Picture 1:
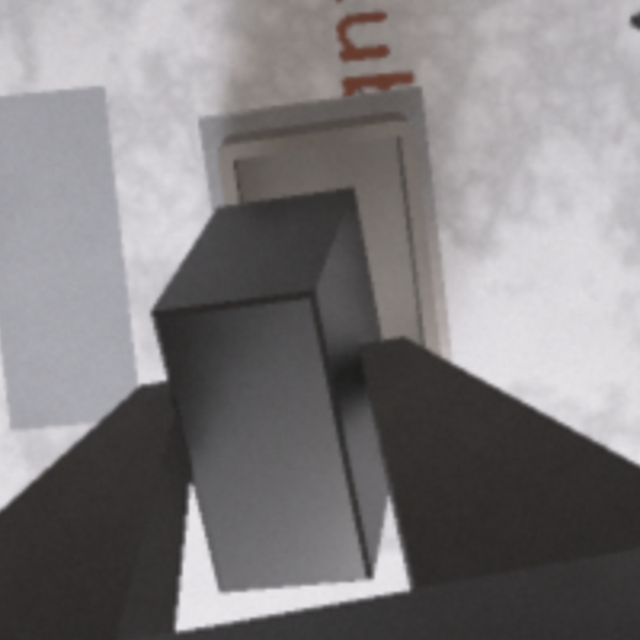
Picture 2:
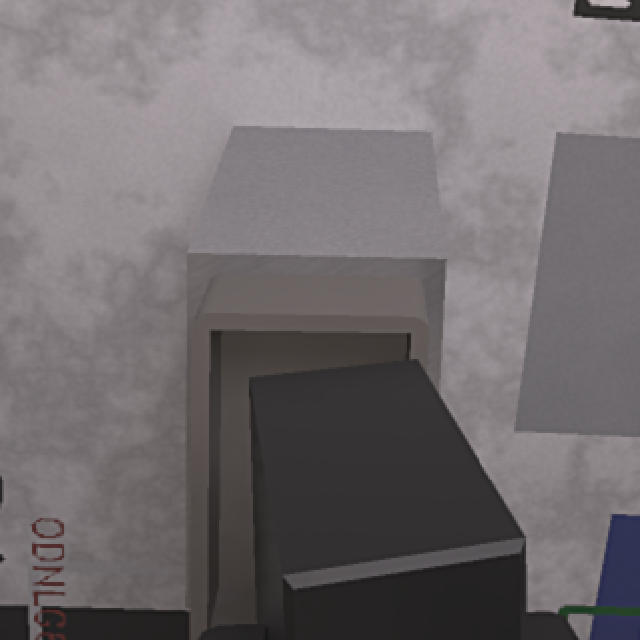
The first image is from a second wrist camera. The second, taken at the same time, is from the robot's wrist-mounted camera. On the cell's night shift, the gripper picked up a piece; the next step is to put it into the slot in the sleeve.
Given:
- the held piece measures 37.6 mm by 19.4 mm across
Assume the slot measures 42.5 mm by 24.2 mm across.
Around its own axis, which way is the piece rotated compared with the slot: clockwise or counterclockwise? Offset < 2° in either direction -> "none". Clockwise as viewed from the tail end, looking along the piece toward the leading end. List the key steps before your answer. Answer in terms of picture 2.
Across its leading end, its midline runs from [260, 533] to [412, 511]
Matched to the slot, that would run from [260, 530] to [412, 515]
So it's rolled about 3° counterclockwise
Final answer: Counterclockwise

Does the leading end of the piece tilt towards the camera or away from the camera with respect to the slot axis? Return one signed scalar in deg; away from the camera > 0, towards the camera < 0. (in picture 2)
+7

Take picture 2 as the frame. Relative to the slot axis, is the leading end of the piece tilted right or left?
Left

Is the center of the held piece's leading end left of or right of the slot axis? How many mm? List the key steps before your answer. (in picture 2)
Leading end at [337, 522], slot at [306, 490]
Gap along the axis ≈ 8.9 mm
Pushed straight in, it lands at [340, 477]
Its miss has a component of 32.3 px right
Scale that way ≈ 8.03 px/mm
Offset = 32.3 / 8.03 = 4.0 mm
Final answer: 4.0 mm right

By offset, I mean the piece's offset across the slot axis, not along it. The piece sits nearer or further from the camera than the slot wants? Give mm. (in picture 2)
Nearer, 2.0 mm.

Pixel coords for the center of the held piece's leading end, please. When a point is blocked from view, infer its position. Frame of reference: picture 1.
[311, 321]

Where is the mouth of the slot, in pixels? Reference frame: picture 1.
[335, 291]

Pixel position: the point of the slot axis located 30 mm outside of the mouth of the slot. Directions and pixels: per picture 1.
[346, 344]

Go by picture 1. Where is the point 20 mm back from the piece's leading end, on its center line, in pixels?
[290, 379]

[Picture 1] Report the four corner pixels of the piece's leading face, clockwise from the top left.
[224, 209], [350, 191], [394, 428], [275, 442]

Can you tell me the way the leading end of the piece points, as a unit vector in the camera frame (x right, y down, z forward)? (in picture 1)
[0.15, -0.40, 0.91]

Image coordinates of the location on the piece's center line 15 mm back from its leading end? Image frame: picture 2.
[359, 597]

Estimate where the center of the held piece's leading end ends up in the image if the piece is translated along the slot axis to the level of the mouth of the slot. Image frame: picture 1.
[309, 306]

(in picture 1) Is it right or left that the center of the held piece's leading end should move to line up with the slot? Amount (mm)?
3.8 mm right

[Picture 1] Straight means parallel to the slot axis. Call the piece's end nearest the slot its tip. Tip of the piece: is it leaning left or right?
Right.

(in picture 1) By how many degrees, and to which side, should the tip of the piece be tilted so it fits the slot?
9° to the left
